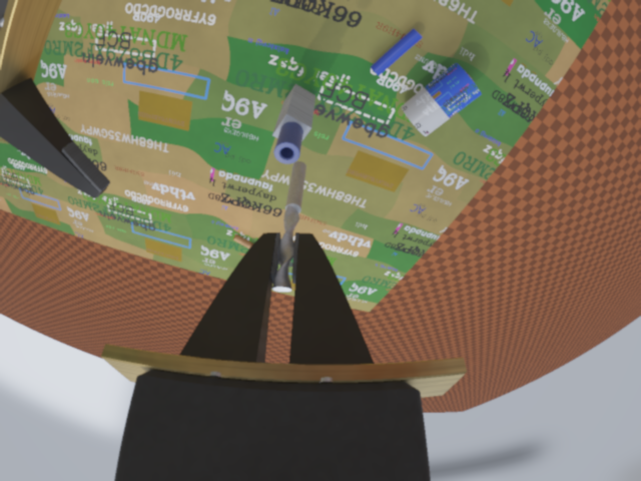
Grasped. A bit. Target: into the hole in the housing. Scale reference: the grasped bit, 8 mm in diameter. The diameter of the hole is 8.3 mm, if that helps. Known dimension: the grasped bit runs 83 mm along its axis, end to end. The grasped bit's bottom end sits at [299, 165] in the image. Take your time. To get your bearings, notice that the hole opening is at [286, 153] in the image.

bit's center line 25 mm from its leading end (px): [295, 193]
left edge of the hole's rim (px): [280, 152]
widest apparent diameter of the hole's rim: 13 px
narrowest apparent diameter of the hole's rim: 11 px
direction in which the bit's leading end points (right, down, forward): [0.04, -0.76, 0.64]
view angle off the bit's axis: 37°
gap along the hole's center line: 13 mm
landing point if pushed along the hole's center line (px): [301, 154]
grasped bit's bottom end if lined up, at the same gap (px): [284, 165]
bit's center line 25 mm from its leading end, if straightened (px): [296, 192]
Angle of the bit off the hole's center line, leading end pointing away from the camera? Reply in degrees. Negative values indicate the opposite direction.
-3
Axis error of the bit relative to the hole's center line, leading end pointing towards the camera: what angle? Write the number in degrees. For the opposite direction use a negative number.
3
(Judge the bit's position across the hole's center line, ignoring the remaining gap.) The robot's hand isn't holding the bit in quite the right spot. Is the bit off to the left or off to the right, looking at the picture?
It's off to the right.
